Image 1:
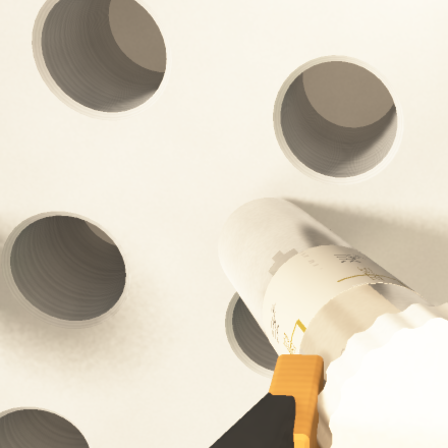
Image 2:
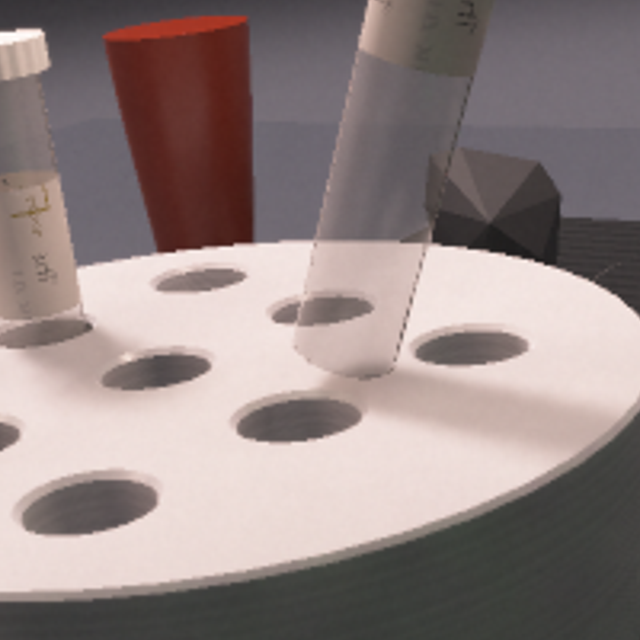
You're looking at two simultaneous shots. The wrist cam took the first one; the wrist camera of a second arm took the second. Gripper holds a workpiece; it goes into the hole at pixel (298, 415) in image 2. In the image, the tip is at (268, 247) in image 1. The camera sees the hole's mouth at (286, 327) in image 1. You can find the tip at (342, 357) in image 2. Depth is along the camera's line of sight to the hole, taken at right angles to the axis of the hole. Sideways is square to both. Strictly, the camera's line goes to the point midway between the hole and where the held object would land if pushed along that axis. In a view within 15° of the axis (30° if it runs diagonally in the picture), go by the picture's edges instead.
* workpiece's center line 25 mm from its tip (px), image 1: (289, 269)
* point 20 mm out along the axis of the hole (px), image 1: (276, 362)
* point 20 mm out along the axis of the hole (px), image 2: (287, 318)
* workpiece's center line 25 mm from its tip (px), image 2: (371, 243)
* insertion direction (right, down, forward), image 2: [0.11, 0.85, 0.51]
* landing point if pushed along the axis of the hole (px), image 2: (344, 377)
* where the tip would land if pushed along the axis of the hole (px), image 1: (271, 240)

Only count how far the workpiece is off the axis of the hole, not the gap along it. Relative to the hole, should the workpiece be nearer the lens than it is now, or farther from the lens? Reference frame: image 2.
Nearer

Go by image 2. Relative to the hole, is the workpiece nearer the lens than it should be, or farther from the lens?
Farther

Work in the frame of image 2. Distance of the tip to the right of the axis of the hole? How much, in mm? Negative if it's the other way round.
10.4

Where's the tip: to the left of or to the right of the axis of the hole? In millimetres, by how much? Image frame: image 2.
10.4 mm right

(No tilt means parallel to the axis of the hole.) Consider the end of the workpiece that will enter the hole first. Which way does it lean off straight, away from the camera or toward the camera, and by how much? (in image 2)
Away from the camera, 4°

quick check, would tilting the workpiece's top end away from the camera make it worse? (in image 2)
no

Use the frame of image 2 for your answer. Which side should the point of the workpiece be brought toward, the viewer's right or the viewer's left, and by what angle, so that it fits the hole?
The viewer's right, 18°

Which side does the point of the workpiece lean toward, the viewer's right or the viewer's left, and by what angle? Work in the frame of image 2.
The viewer's left, 18°
